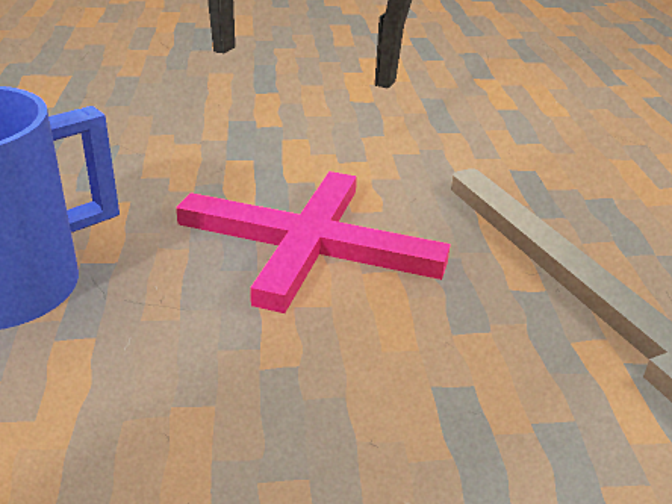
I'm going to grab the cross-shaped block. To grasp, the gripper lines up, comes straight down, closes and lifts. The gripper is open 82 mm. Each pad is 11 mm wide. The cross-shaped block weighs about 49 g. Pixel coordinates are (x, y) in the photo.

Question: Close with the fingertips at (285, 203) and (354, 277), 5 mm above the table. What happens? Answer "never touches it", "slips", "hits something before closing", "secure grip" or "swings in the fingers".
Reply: secure grip
